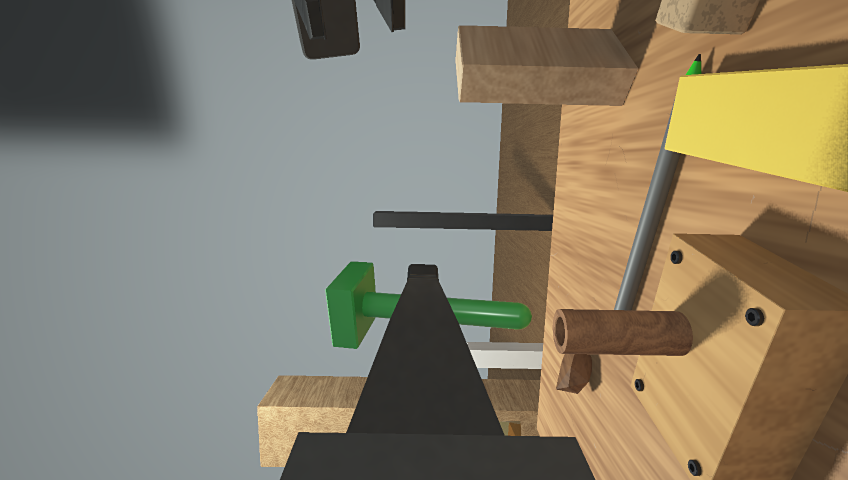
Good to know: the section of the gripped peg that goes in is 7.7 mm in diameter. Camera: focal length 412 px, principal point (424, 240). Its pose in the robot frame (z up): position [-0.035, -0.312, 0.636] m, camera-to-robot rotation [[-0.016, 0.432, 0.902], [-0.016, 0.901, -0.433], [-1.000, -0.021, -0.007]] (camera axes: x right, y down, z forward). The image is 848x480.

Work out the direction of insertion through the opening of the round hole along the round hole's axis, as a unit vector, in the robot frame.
[0.00, 0.00, -1.00]
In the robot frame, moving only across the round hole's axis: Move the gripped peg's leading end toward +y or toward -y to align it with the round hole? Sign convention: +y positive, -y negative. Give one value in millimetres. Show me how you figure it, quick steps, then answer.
Move toward the bottom of the picture ≈ 3.9 mm, along [0.25, 0.97, 0.00]
Move further from the camera ≈ 5.4 mm, along [0.97, -0.25, 0.00]
y: 3.9 × 0.97 + 5.4 × -0.25 = 2.4 mm
Final answer: 2.4
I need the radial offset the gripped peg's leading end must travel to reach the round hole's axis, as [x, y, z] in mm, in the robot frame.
[6.2, 2.4, 0.0]
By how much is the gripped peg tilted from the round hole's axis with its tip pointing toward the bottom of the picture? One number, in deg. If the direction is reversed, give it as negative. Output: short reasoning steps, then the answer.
Tip at (531, 317)
50 mm back along its center line: (365, 304)
If it were straight, that would be at (357, 313)
The difference has a component of 10.7 px toward the top of the picture
At about 3.4 px/mm, that's 10.7 / 3.4 = 3.1 mm
Its rear end leans asin(3.1 / 50) = 4° that way, so its tip points toward the bottom of the picture
Final answer: 4
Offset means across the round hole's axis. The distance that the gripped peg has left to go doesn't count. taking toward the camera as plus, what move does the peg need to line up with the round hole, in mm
-5.4 mm
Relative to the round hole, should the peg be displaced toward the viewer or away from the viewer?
Away from the viewer
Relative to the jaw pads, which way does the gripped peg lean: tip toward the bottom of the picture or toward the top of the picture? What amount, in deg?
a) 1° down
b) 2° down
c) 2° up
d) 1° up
c
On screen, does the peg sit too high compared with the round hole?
Yes
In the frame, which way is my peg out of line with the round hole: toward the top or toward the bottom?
top
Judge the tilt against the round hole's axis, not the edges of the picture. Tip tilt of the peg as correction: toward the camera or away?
As correction, the tip should be tilted 11° away from the camera.
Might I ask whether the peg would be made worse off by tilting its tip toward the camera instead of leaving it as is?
Yes
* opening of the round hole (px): (559, 331)
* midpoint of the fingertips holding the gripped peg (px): (422, 303)
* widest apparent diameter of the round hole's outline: 29 px
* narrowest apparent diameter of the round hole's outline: 9 px
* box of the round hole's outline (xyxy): [555, 316, 564, 345]
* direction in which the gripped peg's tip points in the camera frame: [0.98, 0.04, -0.20]
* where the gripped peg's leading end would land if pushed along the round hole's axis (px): (565, 317)
